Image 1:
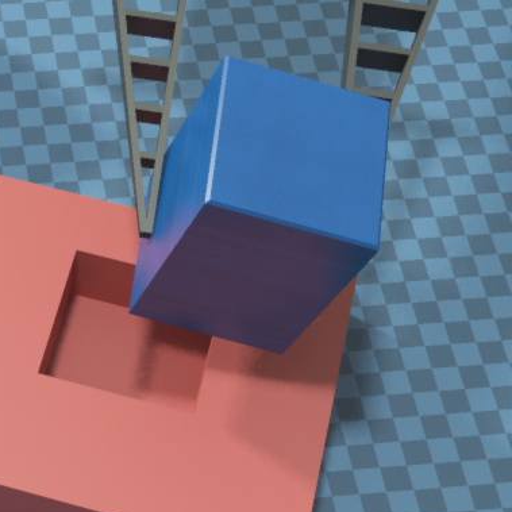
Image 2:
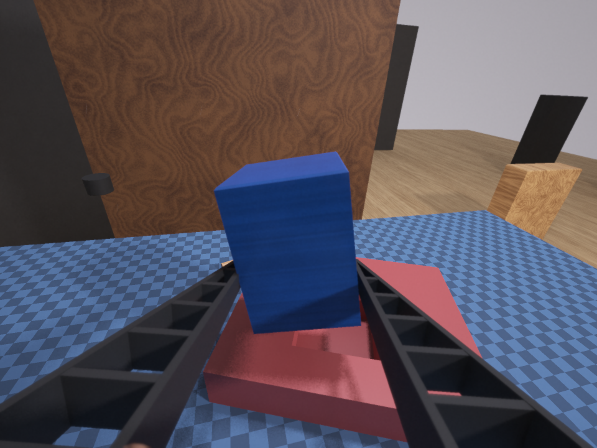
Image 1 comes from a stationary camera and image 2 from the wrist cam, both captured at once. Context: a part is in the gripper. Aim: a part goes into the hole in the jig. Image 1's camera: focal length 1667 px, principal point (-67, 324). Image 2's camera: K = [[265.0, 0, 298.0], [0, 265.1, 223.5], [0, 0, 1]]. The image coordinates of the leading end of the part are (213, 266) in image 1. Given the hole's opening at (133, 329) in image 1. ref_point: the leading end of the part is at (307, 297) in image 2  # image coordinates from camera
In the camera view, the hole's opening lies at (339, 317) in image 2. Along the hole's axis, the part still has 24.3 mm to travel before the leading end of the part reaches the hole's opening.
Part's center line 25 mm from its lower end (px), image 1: (243, 226)
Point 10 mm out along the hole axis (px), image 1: (137, 311)
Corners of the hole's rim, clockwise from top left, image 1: (76, 249), (226, 287), (194, 414), (37, 373)
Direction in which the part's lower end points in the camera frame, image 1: [-0.19, 0.42, 0.89]
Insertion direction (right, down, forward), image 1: [-0.02, 0.55, 0.83]
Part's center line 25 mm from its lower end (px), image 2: (300, 254)
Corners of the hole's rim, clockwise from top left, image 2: (304, 284), (376, 294), (385, 361), (291, 345)
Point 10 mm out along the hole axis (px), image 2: (341, 304)
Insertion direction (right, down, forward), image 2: [-0.04, 0.87, 0.48]
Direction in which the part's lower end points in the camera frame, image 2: [0.15, 0.92, 0.37]
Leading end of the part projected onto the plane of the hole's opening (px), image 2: (305, 329)
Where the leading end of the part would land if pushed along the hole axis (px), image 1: (201, 312)

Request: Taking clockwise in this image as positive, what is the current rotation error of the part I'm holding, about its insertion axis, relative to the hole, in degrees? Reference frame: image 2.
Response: -6°

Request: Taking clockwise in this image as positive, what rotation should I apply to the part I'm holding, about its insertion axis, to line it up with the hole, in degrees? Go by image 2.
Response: +6°

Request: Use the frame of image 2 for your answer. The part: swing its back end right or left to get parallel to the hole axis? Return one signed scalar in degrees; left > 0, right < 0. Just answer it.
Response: -12

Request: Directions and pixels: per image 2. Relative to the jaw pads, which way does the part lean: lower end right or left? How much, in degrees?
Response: 11° right

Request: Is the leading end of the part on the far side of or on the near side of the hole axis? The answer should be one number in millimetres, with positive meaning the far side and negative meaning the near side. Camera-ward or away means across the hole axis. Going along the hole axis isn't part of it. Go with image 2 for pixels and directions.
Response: -12.9

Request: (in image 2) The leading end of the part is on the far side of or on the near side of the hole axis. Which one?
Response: Near side

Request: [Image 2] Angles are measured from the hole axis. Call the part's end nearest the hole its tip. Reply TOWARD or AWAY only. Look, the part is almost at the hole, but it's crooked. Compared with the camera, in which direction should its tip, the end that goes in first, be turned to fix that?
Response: AWAY

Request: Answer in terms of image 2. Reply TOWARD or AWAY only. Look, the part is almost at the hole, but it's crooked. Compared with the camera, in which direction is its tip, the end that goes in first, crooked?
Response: TOWARD
